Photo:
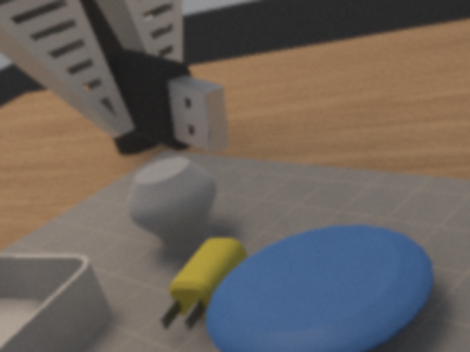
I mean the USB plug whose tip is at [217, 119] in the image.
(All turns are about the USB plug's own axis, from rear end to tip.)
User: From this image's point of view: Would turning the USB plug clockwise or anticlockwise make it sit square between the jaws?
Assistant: Anticlockwise
